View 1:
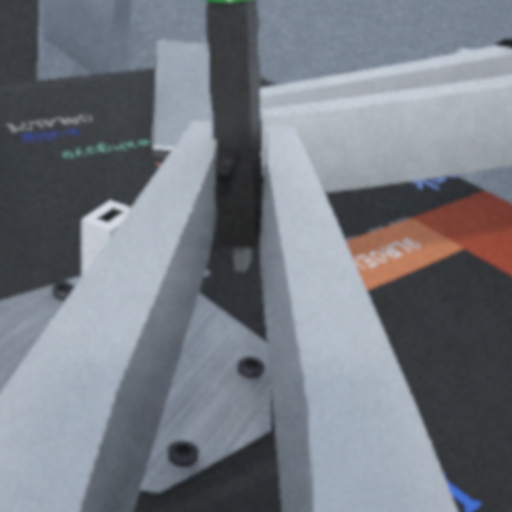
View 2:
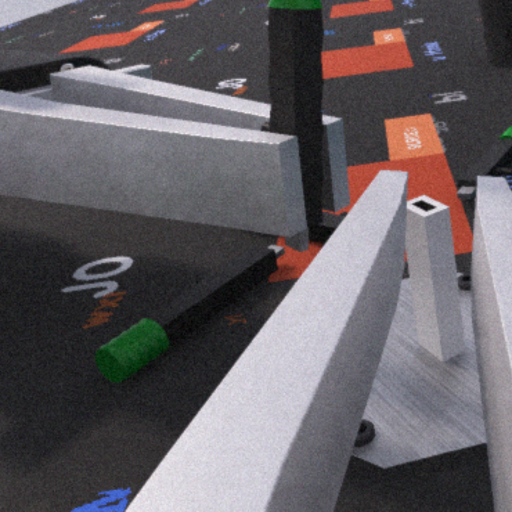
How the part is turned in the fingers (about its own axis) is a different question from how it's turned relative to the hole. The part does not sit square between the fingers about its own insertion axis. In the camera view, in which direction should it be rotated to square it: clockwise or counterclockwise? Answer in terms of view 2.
Counterclockwise
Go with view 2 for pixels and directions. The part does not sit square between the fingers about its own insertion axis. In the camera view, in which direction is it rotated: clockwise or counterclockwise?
Clockwise
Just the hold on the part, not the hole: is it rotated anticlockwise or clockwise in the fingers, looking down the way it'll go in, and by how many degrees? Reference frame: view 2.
Clockwise, 11°
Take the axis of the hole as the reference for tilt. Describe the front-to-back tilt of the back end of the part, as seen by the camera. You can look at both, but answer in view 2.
Leaning away from the camera
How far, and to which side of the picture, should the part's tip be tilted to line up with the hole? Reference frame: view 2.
9° to the right
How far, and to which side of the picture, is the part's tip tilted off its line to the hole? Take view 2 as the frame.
9° to the left
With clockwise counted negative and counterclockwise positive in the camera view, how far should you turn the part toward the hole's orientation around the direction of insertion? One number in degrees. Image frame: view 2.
-12°
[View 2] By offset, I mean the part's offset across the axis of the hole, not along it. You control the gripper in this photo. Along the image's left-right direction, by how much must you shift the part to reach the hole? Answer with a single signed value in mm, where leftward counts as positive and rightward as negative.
-29.5 mm
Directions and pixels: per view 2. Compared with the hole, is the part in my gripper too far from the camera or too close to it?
It's too close to the camera.
